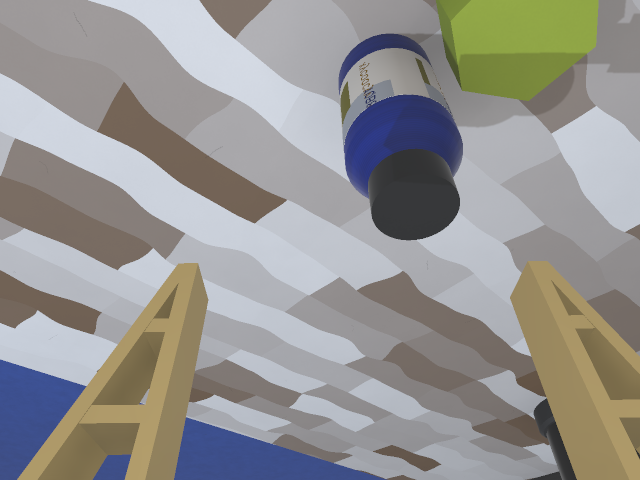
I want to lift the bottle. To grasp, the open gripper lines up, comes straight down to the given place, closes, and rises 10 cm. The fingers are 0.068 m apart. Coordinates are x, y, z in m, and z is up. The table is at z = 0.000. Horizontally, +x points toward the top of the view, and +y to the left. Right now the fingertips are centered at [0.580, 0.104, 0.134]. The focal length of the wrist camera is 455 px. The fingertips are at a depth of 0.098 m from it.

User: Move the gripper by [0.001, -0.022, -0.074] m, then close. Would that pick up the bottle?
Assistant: No

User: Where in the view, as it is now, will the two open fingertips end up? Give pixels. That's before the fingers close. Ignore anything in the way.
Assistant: [307, 104] and [513, 103]

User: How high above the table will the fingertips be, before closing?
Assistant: 0.059 m

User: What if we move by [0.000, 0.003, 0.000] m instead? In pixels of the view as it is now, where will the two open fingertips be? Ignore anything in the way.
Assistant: [190, 282] and [505, 280]

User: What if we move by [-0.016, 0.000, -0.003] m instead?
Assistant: [217, 315] and [493, 313]
